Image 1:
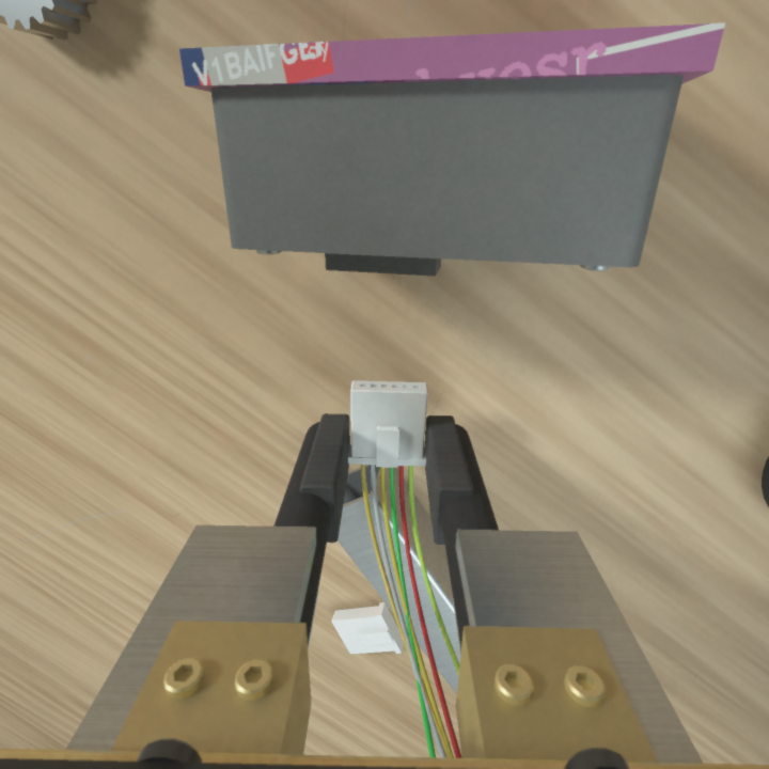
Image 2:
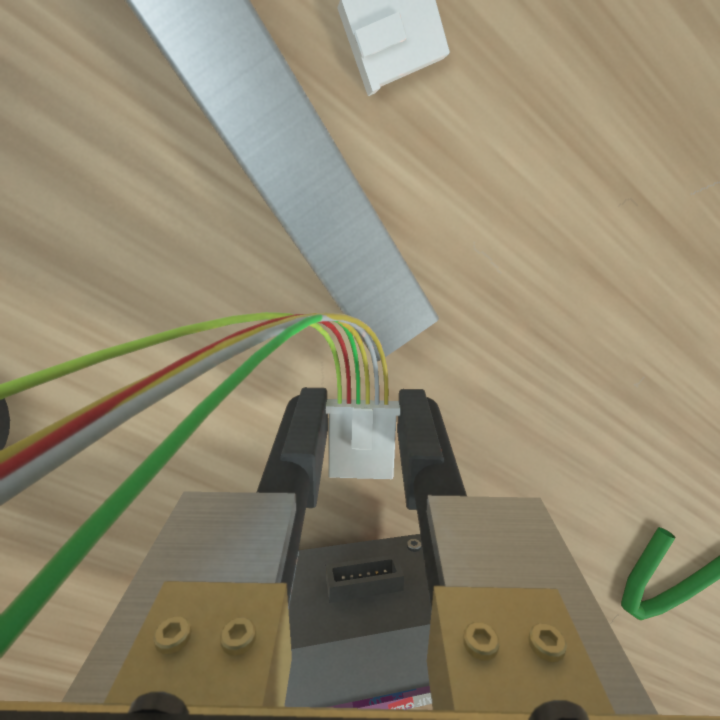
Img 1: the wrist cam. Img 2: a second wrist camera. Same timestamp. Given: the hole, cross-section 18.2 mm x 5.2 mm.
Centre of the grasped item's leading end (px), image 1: (389, 386)
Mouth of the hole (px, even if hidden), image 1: (384, 268)
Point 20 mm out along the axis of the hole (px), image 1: (383, 361)
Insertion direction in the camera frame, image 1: [0.00, -0.90, -0.43]
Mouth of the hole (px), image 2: (364, 570)
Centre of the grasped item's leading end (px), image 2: (360, 474)
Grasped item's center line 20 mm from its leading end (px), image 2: (362, 408)
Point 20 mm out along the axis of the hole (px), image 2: (365, 513)
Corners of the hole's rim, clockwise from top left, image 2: (332, 567), (392, 559), (397, 572), (334, 582)
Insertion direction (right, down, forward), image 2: [-0.01, 0.94, 0.33]
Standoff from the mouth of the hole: 28.6 mm
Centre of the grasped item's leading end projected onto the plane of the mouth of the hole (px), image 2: (360, 555)
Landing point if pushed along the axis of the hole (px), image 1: (390, 263)
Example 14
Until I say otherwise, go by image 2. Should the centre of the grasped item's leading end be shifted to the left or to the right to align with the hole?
Right
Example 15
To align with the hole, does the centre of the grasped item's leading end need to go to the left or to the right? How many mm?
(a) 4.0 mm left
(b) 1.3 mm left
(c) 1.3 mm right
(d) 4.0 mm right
c
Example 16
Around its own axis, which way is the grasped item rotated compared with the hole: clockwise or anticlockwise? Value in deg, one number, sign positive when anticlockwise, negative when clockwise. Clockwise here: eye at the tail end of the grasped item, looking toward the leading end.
-12
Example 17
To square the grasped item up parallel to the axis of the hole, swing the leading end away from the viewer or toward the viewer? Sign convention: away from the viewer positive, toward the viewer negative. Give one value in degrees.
+3
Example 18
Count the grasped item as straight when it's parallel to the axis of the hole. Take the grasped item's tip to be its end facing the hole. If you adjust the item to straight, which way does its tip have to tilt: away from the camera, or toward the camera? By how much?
Away from the camera, 3 degrees
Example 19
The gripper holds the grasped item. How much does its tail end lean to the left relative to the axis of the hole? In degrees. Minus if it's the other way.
-1
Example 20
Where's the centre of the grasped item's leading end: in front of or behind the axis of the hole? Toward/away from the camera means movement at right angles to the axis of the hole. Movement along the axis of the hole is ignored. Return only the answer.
Behind
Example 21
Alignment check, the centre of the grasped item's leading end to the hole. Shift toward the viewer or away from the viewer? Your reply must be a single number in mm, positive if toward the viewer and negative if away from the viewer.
+5.8
